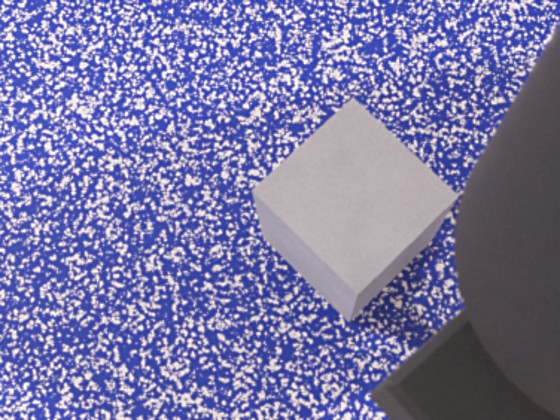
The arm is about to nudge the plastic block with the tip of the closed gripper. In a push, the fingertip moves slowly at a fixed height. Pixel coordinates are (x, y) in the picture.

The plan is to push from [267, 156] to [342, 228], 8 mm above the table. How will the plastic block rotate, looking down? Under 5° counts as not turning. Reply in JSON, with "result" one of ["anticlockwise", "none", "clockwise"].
{"result": "none"}
